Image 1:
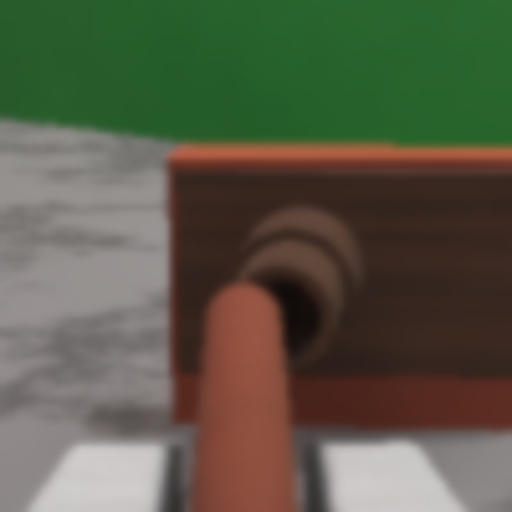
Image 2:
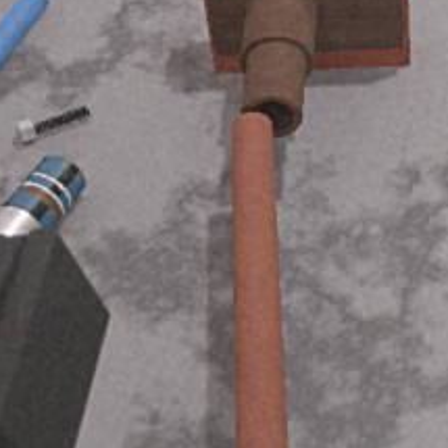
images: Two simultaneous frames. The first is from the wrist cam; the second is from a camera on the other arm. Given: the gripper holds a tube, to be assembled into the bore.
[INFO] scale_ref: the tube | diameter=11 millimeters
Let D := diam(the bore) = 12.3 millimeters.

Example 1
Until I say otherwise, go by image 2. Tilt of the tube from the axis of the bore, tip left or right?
Left
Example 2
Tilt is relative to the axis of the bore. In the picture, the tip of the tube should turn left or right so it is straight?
right
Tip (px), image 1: (243, 321)
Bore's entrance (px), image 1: (279, 319)
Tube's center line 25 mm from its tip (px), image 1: (243, 356)
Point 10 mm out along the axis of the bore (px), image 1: (273, 333)
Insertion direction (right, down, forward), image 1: [0.12, -0.26, 0.96]
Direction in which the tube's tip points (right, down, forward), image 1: [0.02, -0.26, 0.97]
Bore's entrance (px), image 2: (271, 118)
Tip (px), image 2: (251, 127)
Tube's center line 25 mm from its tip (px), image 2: (254, 197)
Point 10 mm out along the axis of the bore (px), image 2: (269, 145)
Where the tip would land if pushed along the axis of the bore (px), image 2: (252, 117)
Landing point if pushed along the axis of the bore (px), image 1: (245, 316)
